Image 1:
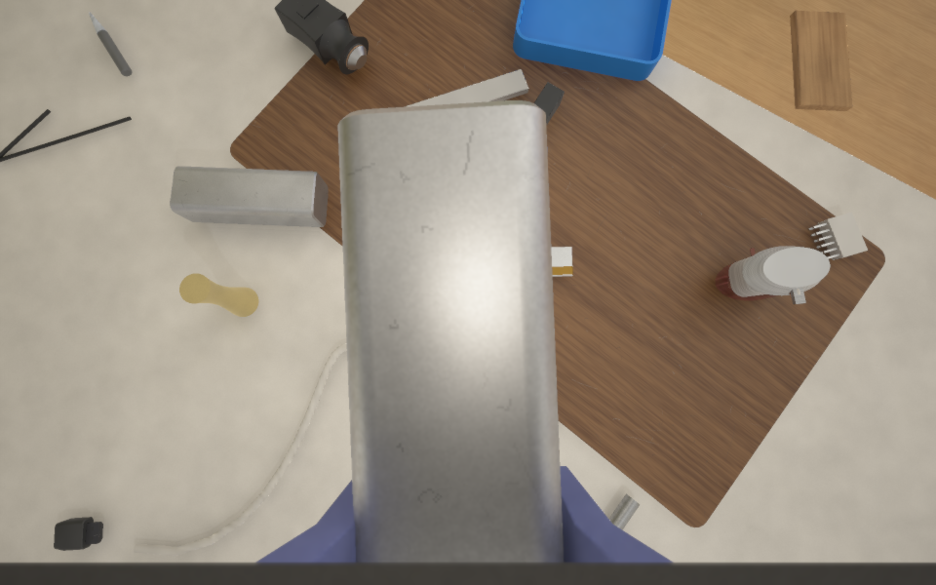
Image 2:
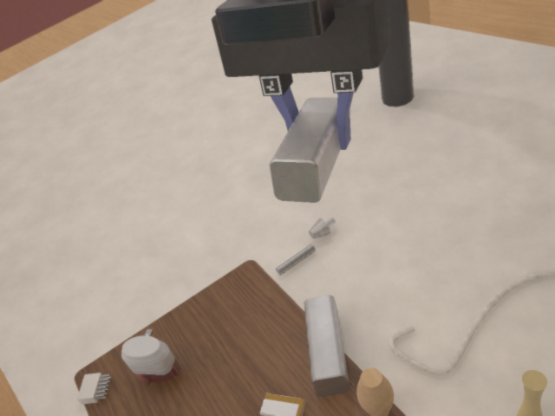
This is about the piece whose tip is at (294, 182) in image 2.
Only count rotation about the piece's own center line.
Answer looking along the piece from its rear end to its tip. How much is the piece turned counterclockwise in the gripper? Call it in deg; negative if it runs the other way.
3
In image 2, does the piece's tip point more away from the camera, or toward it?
toward
